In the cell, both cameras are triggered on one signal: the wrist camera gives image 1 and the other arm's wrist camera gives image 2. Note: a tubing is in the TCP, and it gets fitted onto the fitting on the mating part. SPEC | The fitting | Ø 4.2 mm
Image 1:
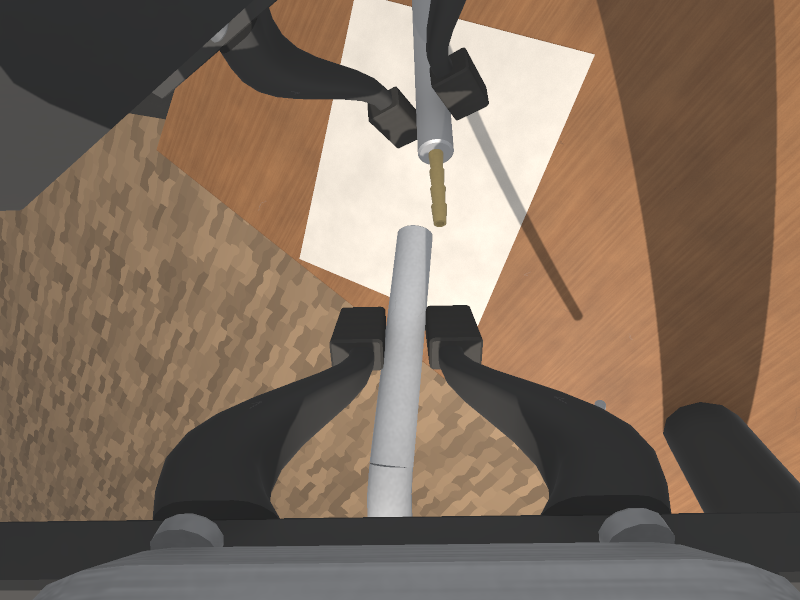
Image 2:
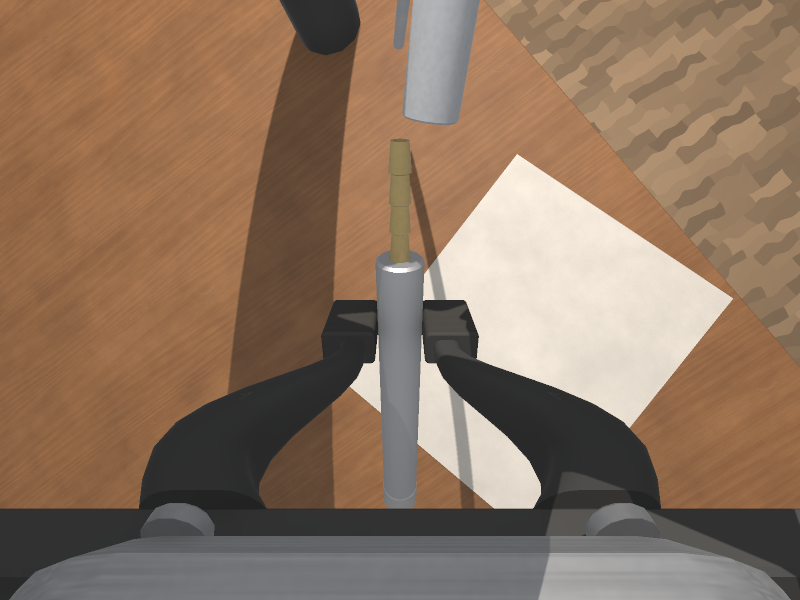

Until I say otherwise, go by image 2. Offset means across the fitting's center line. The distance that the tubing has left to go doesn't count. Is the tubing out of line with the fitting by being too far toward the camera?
Yes
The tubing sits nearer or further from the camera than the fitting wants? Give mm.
Nearer, 5 mm.
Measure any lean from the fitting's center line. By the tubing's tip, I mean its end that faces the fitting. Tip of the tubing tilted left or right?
Left
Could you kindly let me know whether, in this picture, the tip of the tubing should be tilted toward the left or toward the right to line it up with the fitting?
The tip should be tilted toward the right.
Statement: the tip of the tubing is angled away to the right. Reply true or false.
false
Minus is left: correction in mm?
-5 mm
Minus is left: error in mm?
5 mm
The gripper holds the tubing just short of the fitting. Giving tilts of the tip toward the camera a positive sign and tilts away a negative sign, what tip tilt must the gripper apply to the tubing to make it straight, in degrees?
+3.2°
